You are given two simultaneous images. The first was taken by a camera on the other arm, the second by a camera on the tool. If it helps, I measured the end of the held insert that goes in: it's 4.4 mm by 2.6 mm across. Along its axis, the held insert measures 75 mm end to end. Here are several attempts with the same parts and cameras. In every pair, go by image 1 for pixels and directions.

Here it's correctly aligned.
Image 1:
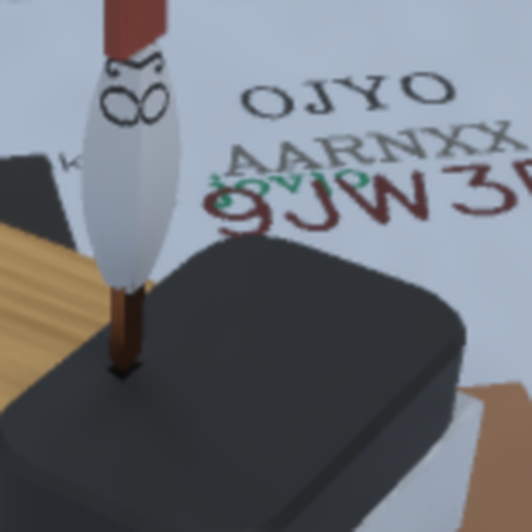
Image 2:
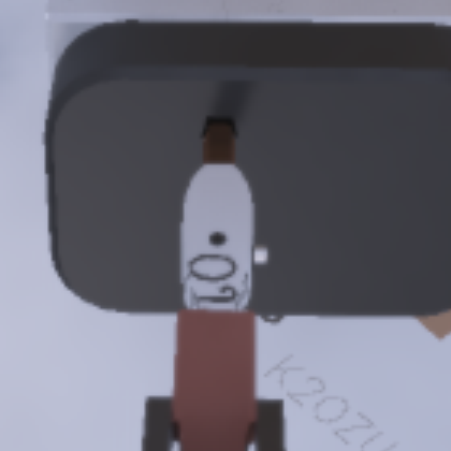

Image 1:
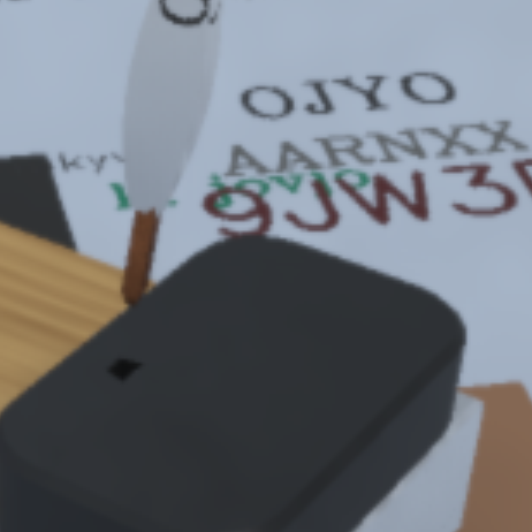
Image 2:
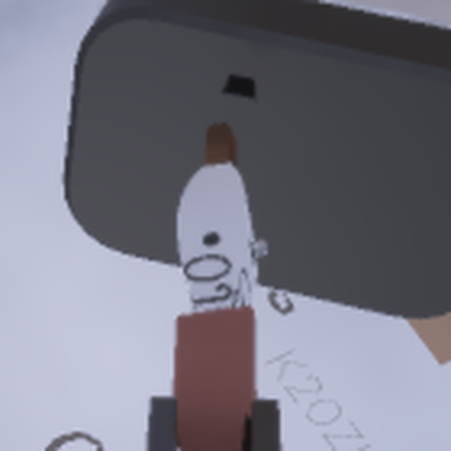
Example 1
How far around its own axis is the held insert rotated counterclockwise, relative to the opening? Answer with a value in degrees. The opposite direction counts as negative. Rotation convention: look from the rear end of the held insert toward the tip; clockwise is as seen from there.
18
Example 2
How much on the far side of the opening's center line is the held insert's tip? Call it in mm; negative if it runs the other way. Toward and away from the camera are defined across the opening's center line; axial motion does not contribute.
-1.3
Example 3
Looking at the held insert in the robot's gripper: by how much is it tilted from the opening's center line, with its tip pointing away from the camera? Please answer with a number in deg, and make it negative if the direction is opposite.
-8

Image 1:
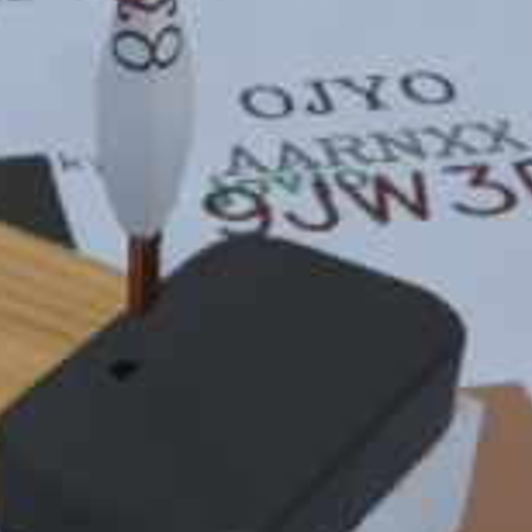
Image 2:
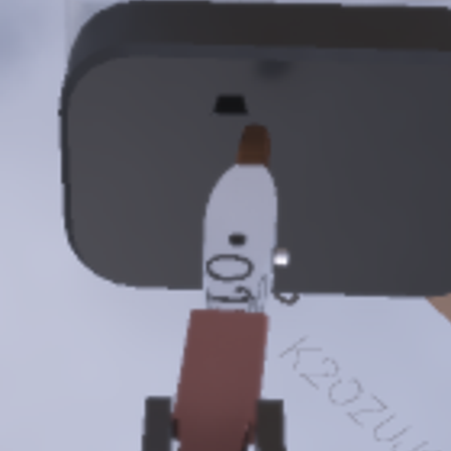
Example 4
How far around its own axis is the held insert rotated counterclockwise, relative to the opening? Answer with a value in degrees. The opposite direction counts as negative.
0
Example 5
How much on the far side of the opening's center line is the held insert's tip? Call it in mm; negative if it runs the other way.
3.2
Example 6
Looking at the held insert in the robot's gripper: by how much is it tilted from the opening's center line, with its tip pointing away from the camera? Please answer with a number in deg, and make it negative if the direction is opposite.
2

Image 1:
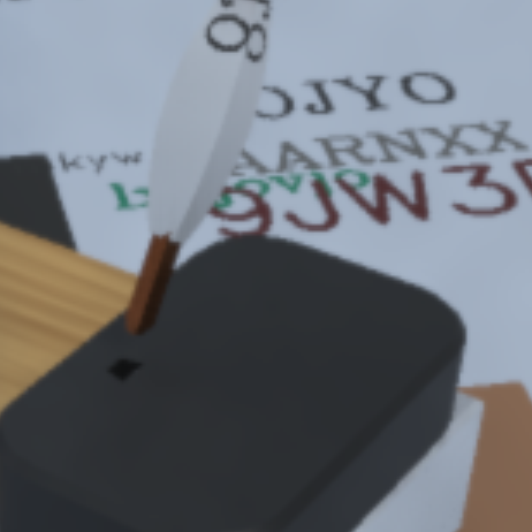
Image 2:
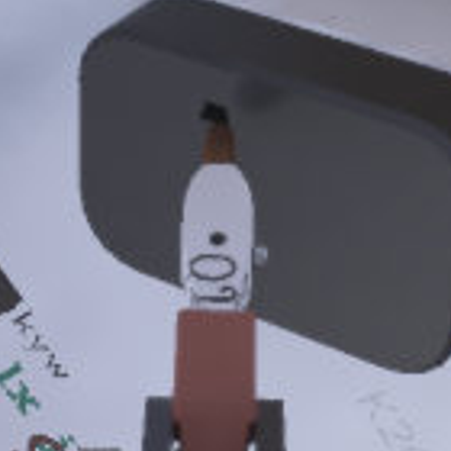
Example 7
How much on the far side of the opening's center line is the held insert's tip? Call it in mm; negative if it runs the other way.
2.7
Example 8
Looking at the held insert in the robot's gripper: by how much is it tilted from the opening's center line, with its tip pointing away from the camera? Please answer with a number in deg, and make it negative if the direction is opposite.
-27

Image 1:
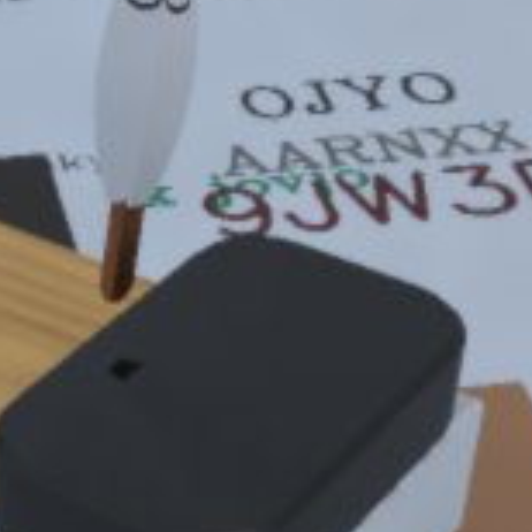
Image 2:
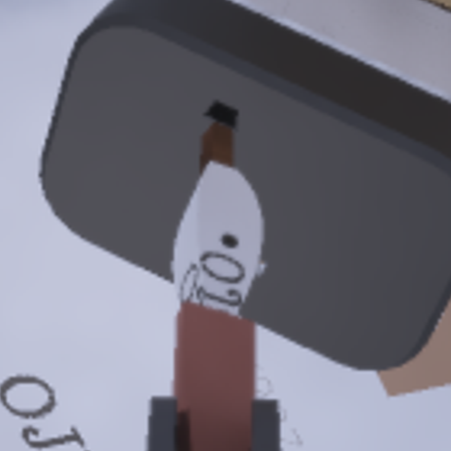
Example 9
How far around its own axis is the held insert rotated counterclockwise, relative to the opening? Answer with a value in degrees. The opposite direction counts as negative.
-4
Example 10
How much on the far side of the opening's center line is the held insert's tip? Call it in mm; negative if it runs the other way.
3.0
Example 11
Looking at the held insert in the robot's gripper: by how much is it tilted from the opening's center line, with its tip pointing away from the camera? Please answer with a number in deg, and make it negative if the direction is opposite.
-18

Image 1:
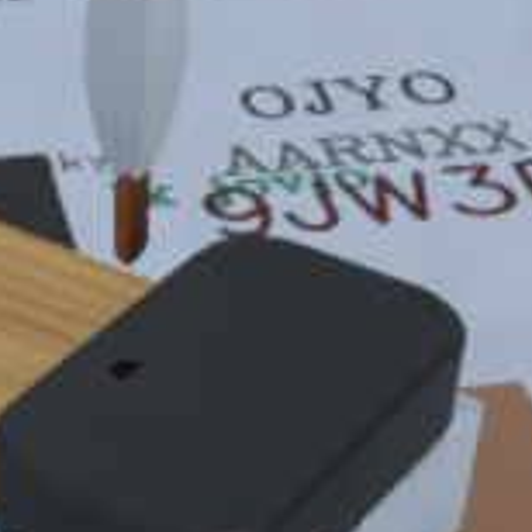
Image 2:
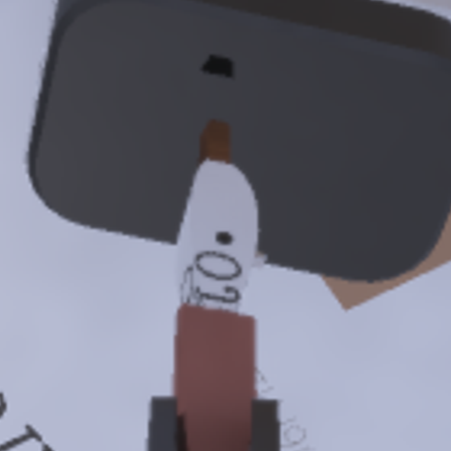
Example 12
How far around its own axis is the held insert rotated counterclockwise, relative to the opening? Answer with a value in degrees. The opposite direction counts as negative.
0
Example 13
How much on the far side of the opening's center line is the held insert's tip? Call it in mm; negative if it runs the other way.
-0.1
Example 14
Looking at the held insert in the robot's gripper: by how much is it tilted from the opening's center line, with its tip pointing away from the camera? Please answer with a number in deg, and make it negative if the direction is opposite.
-1
